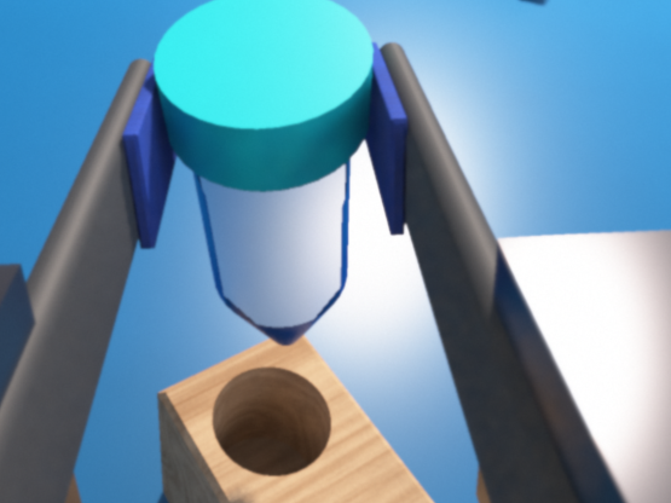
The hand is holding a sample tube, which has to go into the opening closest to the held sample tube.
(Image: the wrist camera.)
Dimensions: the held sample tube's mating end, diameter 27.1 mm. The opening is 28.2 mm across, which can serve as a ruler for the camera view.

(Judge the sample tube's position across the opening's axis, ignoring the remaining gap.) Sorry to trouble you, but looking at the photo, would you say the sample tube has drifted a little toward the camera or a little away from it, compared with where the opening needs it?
away
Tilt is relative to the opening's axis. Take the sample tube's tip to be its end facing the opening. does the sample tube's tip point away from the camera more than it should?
yes
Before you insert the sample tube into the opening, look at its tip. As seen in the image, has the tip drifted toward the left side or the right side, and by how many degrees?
The right side, 7 degrees
